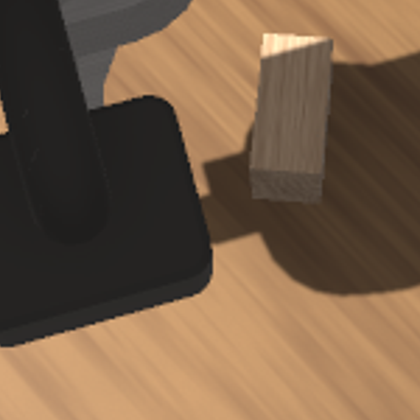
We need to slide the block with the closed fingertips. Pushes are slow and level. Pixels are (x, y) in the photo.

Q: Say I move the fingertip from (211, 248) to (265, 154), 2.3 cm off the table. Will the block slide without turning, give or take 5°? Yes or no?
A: Yes
